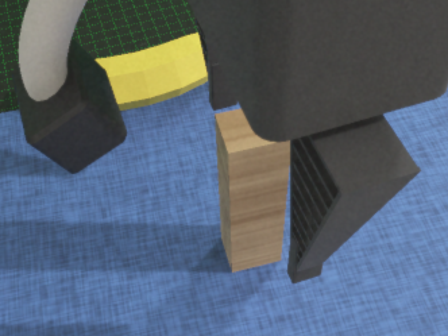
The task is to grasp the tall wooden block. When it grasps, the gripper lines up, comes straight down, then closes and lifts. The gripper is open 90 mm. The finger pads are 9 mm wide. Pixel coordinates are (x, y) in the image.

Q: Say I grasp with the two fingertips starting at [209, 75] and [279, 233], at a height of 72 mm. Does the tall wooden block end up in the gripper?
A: Yes
